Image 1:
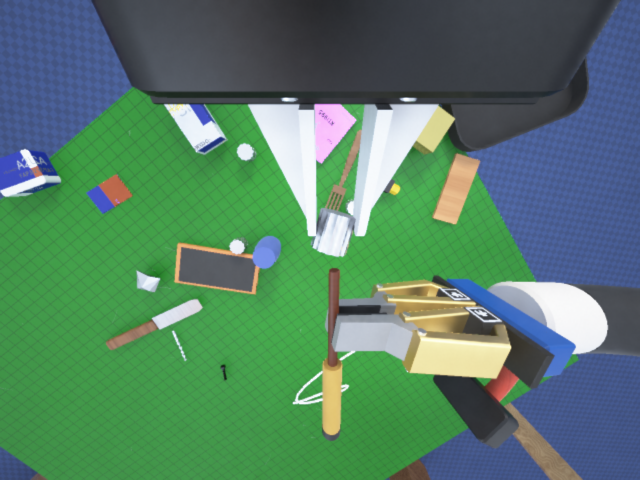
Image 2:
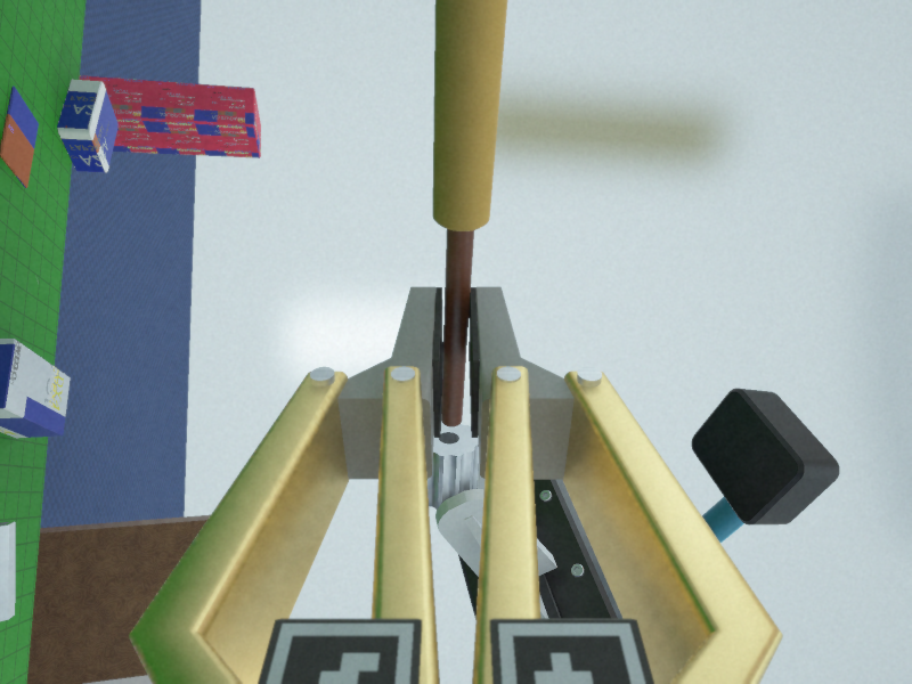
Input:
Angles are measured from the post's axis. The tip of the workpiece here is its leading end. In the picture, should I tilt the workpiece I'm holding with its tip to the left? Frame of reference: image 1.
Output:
No
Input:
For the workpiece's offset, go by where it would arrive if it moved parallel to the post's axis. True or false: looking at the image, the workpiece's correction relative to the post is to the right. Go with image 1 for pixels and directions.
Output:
True
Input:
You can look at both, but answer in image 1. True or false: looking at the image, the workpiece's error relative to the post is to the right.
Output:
False
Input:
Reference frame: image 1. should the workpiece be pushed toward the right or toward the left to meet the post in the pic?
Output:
toward the right
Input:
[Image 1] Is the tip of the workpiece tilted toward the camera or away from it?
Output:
toward
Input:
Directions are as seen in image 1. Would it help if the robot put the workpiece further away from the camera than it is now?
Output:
Yes
